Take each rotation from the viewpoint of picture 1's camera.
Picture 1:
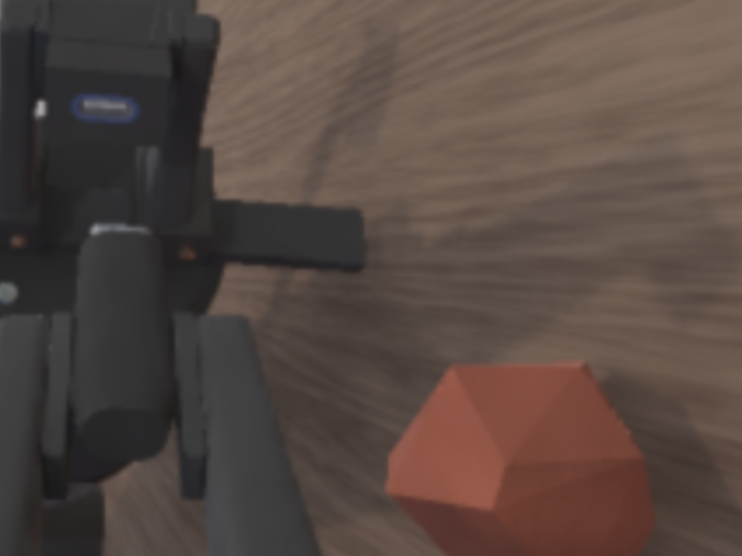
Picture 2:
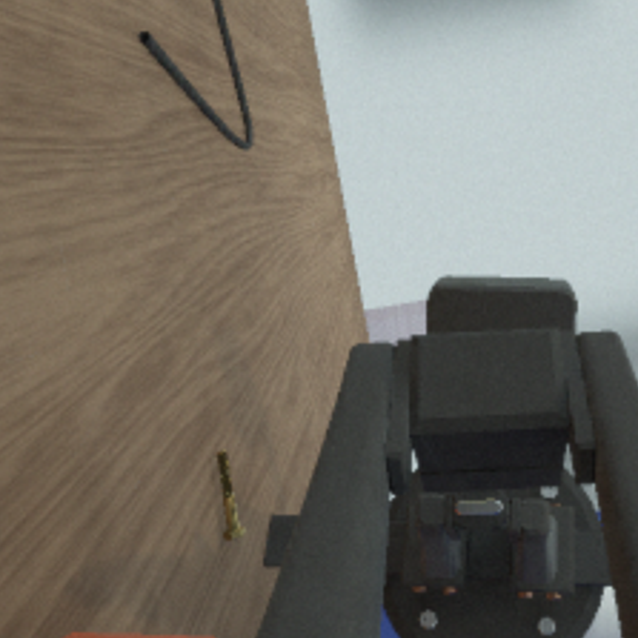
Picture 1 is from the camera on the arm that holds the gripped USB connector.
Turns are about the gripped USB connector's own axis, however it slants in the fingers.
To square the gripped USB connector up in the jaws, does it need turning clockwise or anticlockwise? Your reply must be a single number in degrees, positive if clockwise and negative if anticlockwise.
-3.6
